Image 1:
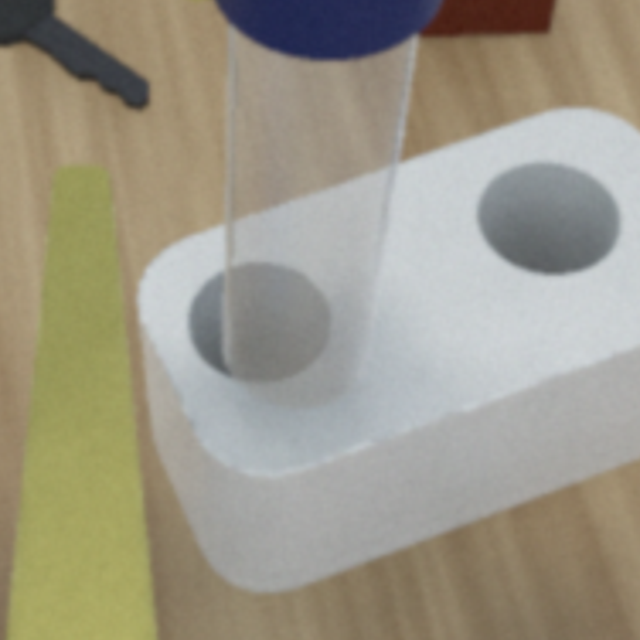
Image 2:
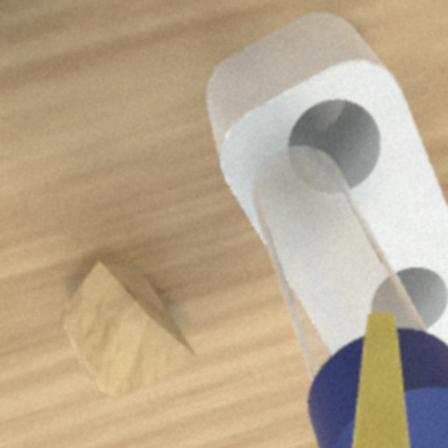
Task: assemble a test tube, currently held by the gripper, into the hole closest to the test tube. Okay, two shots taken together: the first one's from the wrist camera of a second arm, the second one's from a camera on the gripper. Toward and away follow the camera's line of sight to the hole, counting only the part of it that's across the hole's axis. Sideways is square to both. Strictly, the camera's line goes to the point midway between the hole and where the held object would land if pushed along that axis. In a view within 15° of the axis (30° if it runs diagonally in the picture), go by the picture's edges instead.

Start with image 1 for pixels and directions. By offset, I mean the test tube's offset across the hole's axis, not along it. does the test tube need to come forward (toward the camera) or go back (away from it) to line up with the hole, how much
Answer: back, 11 mm

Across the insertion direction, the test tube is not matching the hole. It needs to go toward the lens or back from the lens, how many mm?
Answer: Back from the lens, 11 mm.

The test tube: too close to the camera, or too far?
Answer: Too close

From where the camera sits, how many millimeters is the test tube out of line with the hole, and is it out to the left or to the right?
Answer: 6 mm, to the right

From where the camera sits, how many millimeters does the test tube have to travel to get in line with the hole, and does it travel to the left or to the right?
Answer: 6 mm, to the left

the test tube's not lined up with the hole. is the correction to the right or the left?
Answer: to the left

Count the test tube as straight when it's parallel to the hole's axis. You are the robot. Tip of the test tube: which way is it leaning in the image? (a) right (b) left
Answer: b

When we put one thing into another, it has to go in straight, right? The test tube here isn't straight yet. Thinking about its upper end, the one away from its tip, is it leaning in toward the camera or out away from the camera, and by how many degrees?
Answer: Out away from the camera, 2 degrees.
